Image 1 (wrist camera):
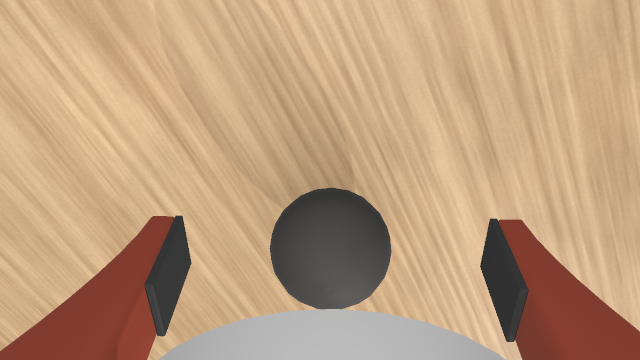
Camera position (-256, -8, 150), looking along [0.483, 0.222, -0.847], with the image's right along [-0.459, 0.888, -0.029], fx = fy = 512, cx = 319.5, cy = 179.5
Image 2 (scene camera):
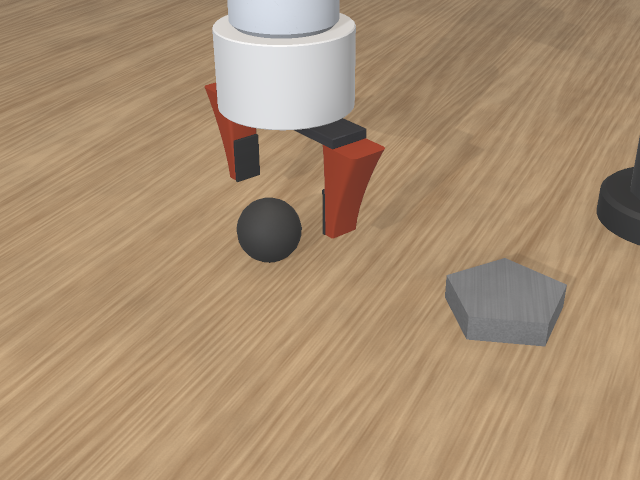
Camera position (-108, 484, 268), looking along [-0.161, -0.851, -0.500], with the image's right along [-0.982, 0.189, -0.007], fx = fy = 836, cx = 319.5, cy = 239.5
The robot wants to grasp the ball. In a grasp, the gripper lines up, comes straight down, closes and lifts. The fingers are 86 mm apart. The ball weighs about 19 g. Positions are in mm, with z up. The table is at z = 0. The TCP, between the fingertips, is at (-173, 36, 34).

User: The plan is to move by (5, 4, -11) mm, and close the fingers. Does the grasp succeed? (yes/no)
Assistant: yes

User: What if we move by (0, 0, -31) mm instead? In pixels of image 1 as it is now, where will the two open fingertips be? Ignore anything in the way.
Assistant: (210, 182) and (461, 183)
